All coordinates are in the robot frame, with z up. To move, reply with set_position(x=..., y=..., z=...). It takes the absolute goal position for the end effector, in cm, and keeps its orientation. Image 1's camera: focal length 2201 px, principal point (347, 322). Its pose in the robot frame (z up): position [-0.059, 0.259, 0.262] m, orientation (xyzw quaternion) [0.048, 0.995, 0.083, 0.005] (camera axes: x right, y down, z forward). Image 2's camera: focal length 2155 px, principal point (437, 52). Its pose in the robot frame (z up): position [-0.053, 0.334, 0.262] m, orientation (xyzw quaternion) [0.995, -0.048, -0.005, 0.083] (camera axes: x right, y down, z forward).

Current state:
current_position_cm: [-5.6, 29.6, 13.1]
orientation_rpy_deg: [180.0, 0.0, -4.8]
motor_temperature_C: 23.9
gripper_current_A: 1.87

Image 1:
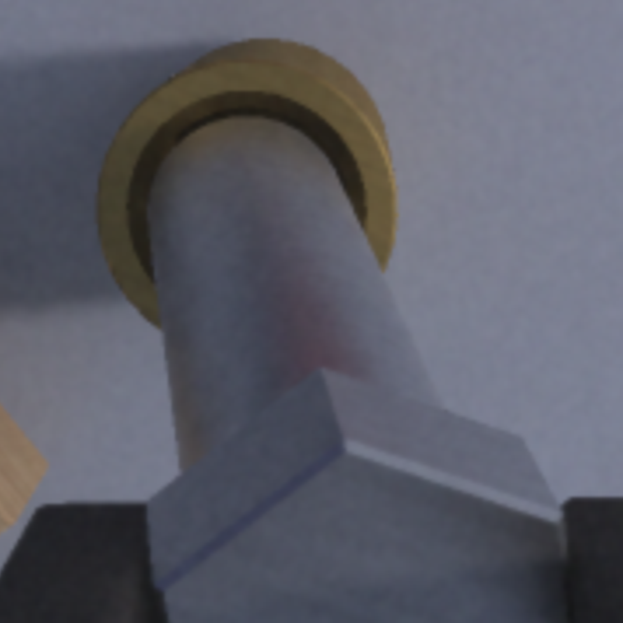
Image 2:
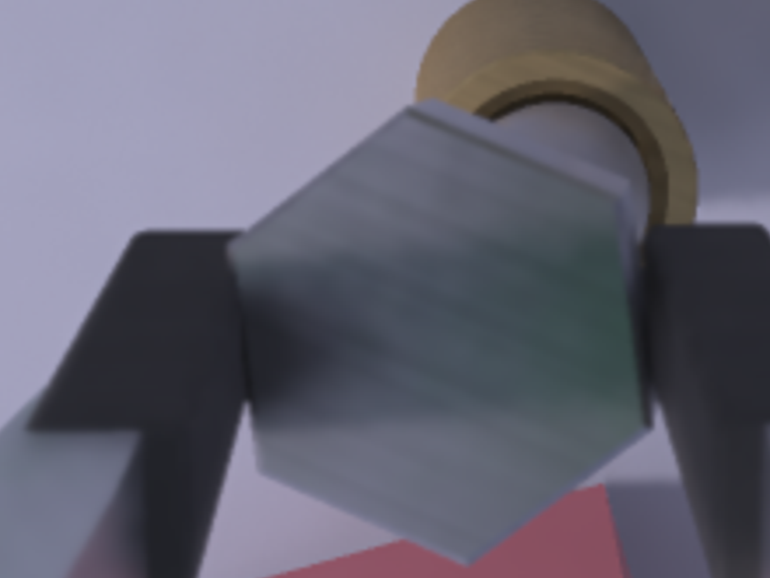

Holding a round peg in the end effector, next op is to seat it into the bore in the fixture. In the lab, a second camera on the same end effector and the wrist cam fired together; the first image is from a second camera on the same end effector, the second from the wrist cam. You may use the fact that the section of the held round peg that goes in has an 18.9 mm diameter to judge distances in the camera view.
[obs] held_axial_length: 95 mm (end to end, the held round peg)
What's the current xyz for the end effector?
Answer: [-5.6, 29.6, 13.1]
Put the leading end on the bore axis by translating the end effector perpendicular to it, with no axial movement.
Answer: set_position(x=-5.6, y=29.6, z=13.1)
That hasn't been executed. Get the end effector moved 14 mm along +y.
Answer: set_position(x=-5.6, y=31.0, z=13.1)
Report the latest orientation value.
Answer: [180.0, 0.0, -4.8]
